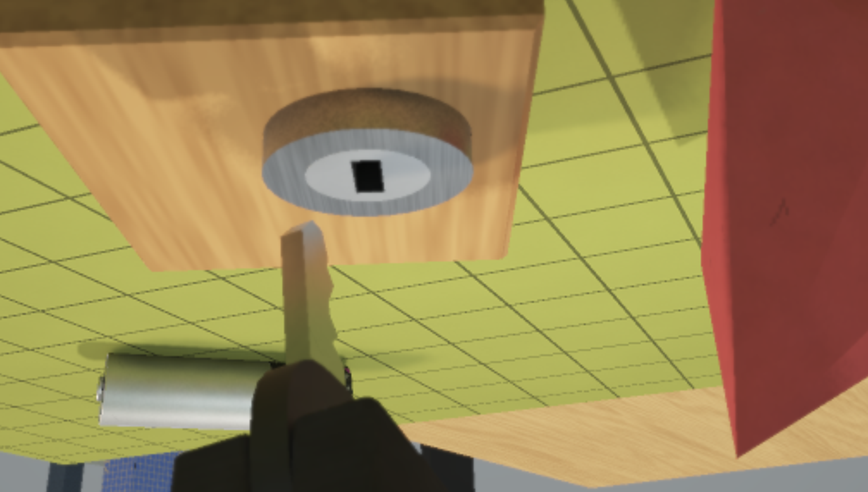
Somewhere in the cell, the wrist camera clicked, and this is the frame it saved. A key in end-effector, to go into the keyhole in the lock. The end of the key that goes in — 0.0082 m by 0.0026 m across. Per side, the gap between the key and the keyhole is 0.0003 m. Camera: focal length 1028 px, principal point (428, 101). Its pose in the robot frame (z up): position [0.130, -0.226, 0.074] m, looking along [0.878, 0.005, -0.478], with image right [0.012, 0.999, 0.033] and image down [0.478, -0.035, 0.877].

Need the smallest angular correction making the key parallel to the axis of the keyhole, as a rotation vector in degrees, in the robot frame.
[6, 13, 0]

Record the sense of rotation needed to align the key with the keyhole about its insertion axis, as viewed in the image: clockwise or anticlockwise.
clockwise

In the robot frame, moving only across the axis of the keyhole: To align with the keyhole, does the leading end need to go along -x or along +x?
-x
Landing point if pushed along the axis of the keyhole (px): (307, 183)

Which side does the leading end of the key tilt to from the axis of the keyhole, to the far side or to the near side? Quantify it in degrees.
14.0° to the far side

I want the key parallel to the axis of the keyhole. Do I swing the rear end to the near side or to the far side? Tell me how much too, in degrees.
14.0° to the far side
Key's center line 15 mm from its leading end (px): (314, 349)
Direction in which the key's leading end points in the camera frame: [-0.13, -0.73, 0.67]
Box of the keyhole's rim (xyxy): [350, 159, 384, 192]
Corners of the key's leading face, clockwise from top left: (291, 227), (312, 219), (322, 231), (301, 238)

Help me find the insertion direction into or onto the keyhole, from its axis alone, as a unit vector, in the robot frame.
[0.00, 0.00, -1.00]
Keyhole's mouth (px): (368, 176)

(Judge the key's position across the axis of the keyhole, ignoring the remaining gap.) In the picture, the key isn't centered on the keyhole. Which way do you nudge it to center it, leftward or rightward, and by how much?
Rightward, 7 mm

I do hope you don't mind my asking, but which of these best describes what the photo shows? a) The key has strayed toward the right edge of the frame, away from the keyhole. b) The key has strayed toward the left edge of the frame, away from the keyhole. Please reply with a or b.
b

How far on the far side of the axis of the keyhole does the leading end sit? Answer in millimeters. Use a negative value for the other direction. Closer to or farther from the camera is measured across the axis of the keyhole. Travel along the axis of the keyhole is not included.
2

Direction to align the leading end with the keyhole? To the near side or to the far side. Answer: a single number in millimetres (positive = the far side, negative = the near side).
-2

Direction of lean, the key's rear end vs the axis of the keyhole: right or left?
Right

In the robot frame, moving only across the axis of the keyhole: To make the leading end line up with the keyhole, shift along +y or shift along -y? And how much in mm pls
7 mm +y
